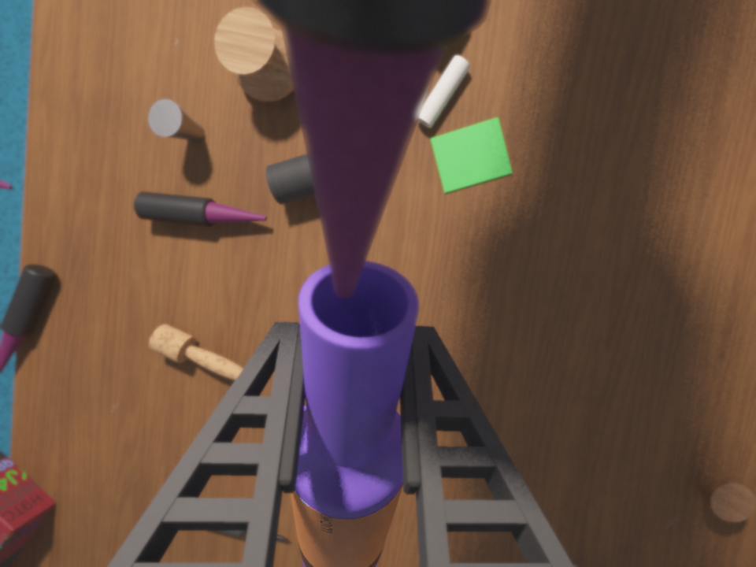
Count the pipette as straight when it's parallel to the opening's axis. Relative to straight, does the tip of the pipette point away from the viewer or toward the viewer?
away
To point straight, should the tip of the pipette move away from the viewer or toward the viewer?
toward
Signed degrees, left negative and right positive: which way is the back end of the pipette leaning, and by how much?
+1.6°
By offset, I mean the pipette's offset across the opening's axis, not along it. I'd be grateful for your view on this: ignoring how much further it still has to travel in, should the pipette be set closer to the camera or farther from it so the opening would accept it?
closer
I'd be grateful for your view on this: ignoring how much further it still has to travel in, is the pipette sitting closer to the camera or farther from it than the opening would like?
farther
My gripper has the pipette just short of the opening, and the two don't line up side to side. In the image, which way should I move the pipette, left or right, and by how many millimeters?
Right, 2 mm
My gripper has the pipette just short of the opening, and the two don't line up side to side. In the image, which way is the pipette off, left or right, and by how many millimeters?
Left, 2 mm
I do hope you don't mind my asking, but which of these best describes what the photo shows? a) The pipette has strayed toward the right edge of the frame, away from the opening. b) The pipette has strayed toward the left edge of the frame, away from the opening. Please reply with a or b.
b
